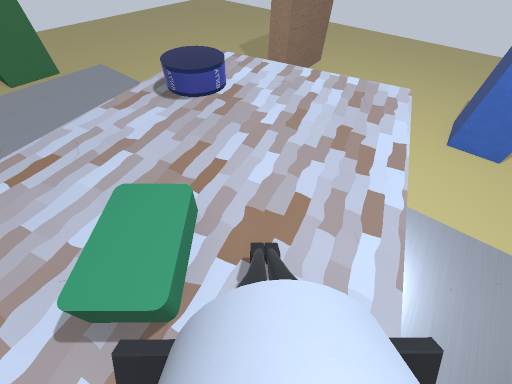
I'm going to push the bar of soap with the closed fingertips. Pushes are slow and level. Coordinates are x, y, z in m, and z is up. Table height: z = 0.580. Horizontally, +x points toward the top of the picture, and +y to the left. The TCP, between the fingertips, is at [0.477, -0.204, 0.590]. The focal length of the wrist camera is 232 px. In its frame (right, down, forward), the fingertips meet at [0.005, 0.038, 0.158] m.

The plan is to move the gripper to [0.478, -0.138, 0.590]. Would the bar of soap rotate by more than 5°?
No
